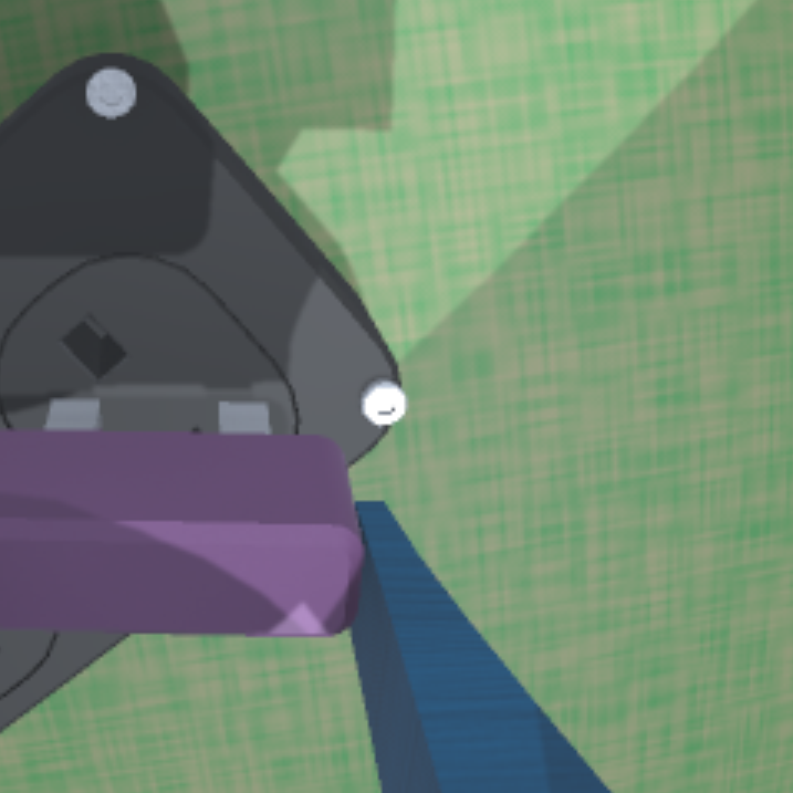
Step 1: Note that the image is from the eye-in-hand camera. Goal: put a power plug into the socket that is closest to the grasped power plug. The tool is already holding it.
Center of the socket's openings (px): [147, 405]
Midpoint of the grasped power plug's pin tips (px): [159, 413]
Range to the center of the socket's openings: 17.5 cm
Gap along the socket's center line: 6.9 mm
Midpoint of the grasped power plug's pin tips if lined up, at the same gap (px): [148, 423]
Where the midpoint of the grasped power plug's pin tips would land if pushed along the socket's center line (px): [158, 394]

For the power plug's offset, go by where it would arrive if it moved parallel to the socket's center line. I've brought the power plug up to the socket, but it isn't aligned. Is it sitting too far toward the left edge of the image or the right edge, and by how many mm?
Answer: The right edge, 1.6 mm

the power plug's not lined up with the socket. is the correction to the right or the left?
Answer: to the left

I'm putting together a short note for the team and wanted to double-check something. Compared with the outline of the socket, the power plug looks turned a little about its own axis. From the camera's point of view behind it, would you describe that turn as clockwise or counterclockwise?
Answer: Counterclockwise

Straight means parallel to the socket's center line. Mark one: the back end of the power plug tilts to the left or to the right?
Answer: left

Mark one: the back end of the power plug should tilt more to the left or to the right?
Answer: right

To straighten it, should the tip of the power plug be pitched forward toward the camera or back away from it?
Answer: The tip should be pitched back away from the camera.

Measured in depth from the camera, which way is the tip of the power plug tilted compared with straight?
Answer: Toward the camera

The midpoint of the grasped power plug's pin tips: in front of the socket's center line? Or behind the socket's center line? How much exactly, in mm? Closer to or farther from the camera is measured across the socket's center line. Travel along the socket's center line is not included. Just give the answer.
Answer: 1.5 mm in front

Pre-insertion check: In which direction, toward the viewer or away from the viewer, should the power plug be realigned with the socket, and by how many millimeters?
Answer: Away from the viewer, 1.5 mm
